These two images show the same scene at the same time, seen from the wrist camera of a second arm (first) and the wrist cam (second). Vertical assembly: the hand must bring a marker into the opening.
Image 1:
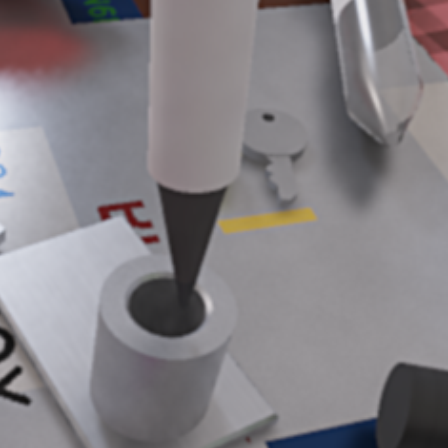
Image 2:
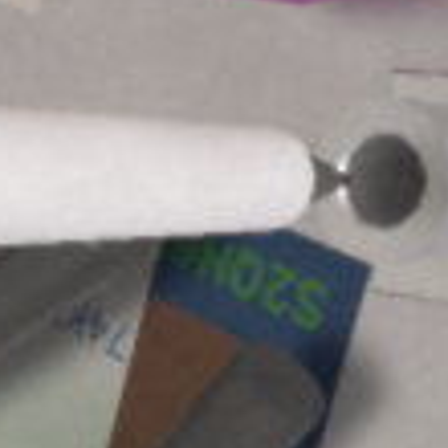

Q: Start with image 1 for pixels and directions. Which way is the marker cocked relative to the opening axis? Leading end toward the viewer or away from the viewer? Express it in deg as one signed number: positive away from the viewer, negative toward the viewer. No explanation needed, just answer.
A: -6.9
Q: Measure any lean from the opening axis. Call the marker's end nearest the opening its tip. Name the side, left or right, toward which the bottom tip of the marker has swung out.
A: right
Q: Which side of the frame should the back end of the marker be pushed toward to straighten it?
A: Right
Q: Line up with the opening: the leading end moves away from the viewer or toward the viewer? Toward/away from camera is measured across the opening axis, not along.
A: away
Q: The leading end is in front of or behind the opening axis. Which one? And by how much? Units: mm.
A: in front, 3.0 mm
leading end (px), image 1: (184, 307)
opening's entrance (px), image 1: (168, 304)
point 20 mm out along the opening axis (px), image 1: (184, 229)
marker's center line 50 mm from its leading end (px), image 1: (201, 49)
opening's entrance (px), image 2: (381, 180)
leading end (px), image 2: (347, 179)
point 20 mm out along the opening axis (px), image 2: (312, 179)
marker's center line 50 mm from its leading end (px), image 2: (202, 177)
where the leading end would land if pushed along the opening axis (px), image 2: (359, 179)
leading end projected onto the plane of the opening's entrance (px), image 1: (181, 318)
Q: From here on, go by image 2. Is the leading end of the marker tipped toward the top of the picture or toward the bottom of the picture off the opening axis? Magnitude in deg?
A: 0.0 degrees
